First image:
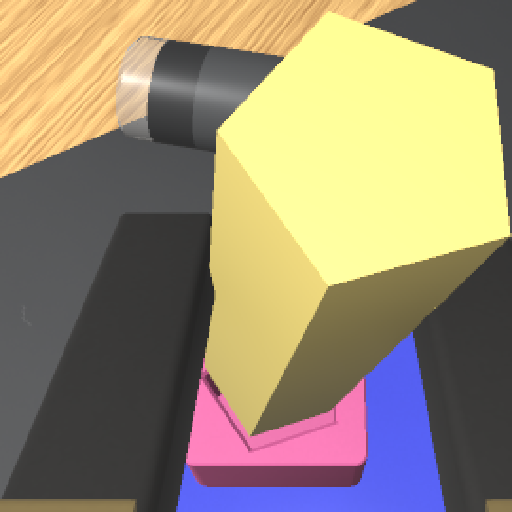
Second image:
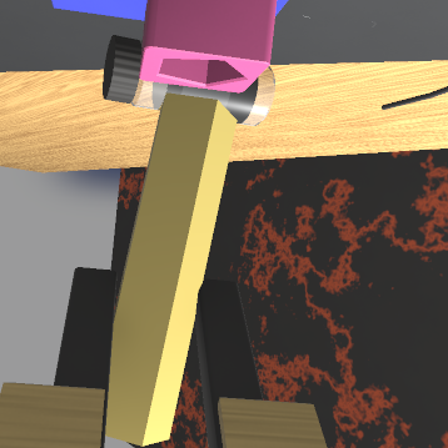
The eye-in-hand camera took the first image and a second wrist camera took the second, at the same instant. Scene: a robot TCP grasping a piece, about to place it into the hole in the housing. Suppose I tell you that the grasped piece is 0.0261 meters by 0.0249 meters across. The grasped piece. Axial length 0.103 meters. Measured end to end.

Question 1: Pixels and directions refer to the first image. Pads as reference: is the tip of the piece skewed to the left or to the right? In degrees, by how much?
left, 7°
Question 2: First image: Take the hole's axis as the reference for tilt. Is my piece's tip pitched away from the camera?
Yes.
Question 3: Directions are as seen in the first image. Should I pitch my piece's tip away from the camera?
No.
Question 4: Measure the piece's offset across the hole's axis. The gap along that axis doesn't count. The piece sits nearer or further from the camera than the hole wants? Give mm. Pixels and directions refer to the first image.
Nearer, 2 mm.
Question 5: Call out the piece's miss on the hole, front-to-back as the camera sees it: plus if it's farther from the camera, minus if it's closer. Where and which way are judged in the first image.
-2 mm
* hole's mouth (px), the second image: [199, 72]
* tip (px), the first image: [273, 368]
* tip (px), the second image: [196, 109]
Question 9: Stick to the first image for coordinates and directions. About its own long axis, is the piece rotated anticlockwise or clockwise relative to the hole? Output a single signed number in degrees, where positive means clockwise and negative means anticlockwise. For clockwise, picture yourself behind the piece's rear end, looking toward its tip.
0
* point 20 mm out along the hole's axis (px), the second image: [192, 134]
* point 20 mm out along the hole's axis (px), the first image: [273, 345]
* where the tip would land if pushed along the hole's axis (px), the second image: [200, 71]
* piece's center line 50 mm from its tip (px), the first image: [303, 303]
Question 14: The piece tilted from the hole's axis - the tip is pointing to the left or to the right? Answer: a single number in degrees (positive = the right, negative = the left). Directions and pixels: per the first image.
-6
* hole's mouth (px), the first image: [276, 376]
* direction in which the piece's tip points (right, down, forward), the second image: [0.21, -0.97, 0.09]
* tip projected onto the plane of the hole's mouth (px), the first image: [276, 386]
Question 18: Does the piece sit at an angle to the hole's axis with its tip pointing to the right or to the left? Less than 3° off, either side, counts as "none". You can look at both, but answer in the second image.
right
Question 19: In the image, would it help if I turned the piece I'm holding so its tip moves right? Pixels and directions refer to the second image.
No
